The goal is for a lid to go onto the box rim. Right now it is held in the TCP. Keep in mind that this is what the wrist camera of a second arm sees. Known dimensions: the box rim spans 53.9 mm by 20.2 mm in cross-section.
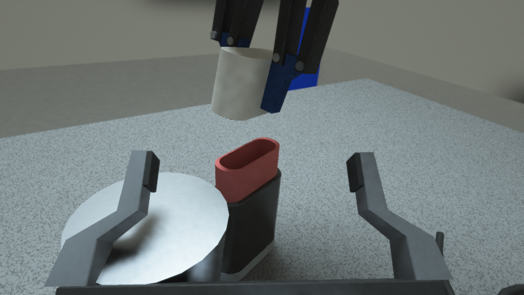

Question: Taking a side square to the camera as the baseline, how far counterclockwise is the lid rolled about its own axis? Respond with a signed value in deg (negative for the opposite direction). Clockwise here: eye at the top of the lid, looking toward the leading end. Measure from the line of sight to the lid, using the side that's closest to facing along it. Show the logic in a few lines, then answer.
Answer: Across its leading end, its midline runs from (232, 102) to (262, 115)
Square to the camera, that would run from (228, 104) to (264, 112)
So it's rolled about 30° clockwise
Answer: -30

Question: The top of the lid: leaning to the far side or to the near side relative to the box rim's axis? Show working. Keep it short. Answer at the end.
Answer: If it were straight, the lid would be seen about 68° from end-on
It's seen about 72° from end-on
Its top leans 72 - 68 = 4° to the far side, so its leading end points to the near side
Answer: far side

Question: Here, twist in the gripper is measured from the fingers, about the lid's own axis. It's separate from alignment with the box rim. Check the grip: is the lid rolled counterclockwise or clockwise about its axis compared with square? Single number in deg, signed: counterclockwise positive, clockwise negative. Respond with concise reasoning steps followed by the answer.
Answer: Across its leading end, its midline runs from (232, 102) to (262, 115)
Square in the fingers, that would run from (233, 101) to (260, 115)
So it's rolled about 7° counterclockwise
Answer: 7

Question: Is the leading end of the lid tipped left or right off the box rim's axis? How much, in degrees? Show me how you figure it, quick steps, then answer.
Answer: Leading end at (246, 108)
30 mm back along its center line: (257, 60)
If it were straight, that would be at (248, 60)
The difference has a component of 9.1 px right
At about 1.72 px/mm, that's 9.1 / 1.72 = 5.3 mm
Its top leans asin(5.3 / 30) = 10° that way, so its leading end points left
Answer: left, 10°

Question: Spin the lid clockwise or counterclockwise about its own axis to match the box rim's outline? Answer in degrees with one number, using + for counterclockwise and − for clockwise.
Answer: -7

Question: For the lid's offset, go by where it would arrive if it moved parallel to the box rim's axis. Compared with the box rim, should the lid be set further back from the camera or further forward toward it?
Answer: Further forward
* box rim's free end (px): (249, 152)
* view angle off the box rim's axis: 59°
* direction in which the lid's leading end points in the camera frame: [-0.23, 0.88, 0.42]
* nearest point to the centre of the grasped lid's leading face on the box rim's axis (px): (251, 110)
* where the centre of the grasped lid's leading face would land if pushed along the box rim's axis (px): (245, 150)
